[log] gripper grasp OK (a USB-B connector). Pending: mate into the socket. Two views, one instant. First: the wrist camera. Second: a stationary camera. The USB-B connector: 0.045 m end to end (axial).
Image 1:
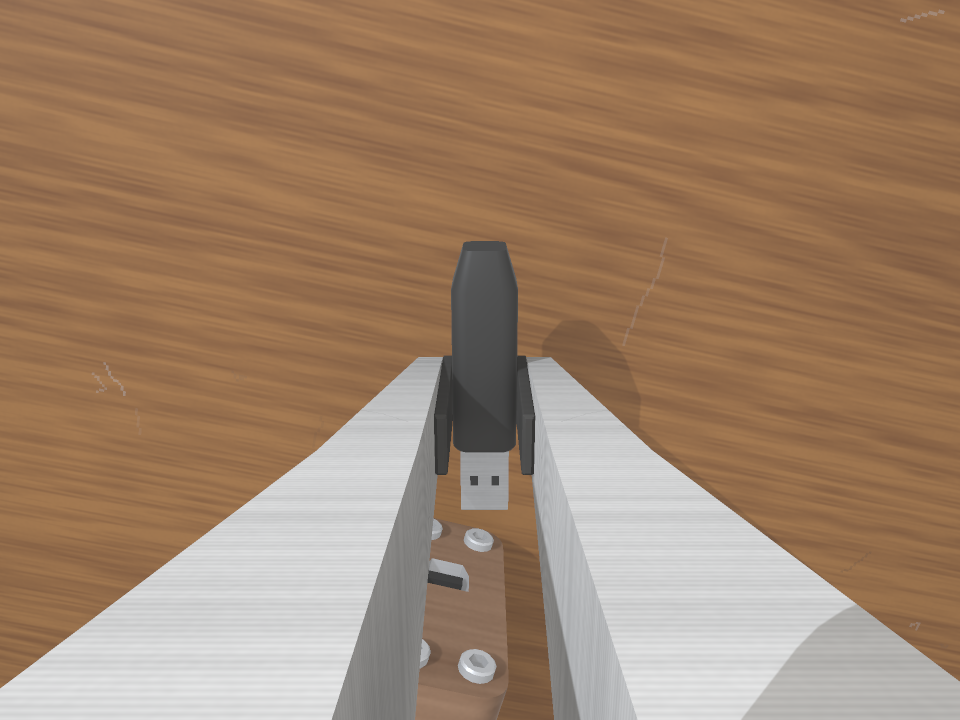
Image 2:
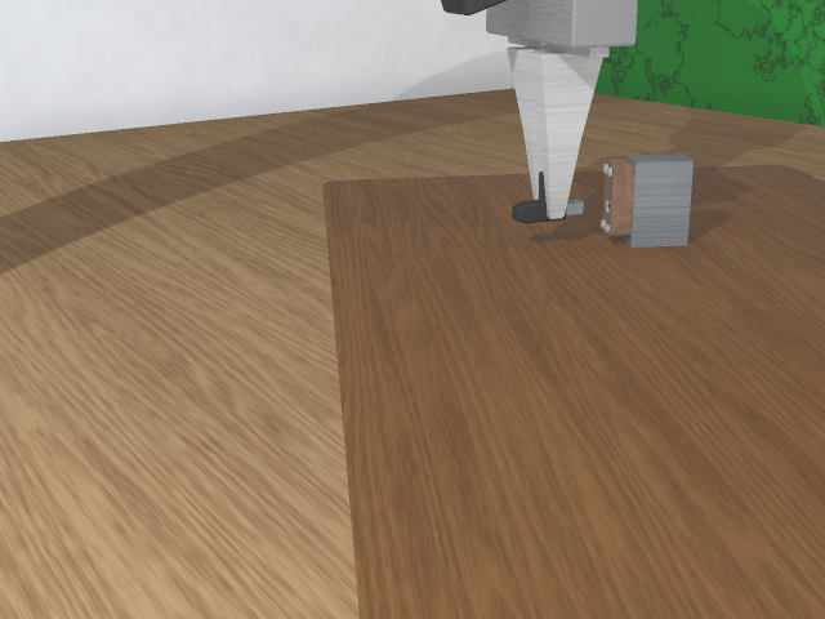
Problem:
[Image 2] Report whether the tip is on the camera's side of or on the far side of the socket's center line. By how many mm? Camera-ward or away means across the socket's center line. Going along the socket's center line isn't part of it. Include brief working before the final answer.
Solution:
Image 2: tip at (580,207), socket at (607,206)
Image 1: tip at (484,499), socket at (446,573)
Let g be the gap along the axis, d the offset away from image 2's camera, and s the offset downward in image 2
s ≈ -0.5 mm
In image 2 it looks 16.3 mm out along the axis: 0.97 g + 0.24 d = 16.3
In image 1 it looks 2.8 mm across the axis (right is positive): 0.94 d - 0.35 s = 2.8
Solving: g = 16.1 mm, d = 2.8 mm
So: far side, 2.8 mm
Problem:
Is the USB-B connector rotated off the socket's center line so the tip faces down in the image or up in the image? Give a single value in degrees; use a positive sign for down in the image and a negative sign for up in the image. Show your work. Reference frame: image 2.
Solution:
Tip at (580,207)
30 mm back along its center line: (536,211)
If it were straight, that would be at (532,208)
The difference has a component of 2.9 px down in the image
At about 1.64 px/mm, that's 2.9 / 1.64 = 1.8 mm
Its rear end leans asin(1.8 / 30) = 3° that way, so its tip points up in the image
So: -3
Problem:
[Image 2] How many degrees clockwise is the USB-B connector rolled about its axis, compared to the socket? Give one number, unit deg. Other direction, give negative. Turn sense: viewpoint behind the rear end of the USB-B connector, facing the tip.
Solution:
0
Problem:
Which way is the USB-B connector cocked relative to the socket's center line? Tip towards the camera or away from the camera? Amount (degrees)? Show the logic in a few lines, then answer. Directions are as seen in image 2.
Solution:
If it were straight, the USB-B connector would be seen about 78° from end-on
It's seen about 63° from end-on
Its rear end leans 78 - 63 = 15° towards the camera, so its tip points away from the camera
So: away, 15°
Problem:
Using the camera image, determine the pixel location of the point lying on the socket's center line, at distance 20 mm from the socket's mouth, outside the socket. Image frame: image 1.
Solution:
(474,477)
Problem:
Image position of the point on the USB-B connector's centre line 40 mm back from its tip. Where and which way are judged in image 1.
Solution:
(484,274)
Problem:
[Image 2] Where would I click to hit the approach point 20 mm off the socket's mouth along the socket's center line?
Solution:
(575,207)
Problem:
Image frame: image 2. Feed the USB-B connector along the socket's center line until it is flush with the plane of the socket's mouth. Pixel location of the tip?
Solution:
(606,206)
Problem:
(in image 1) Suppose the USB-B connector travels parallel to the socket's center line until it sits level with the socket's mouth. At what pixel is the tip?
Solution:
(461,576)
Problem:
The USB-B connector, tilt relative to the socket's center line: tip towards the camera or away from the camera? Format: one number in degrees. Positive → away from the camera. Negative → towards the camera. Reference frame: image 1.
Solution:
+2
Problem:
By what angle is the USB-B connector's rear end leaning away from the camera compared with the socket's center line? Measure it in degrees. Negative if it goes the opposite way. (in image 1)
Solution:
-2
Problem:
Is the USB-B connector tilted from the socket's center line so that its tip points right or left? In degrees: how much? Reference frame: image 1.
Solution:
right, 15°
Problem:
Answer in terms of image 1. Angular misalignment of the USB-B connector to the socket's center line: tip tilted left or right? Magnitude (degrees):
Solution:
right, 15°
